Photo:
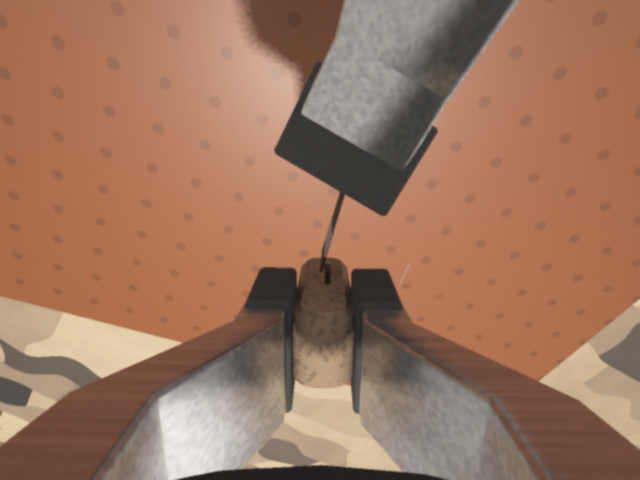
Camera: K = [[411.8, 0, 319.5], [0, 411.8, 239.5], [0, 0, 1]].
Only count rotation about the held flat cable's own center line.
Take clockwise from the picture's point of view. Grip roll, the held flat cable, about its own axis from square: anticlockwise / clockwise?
Anticlockwise
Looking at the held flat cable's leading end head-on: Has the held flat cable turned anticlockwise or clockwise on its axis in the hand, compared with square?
Clockwise
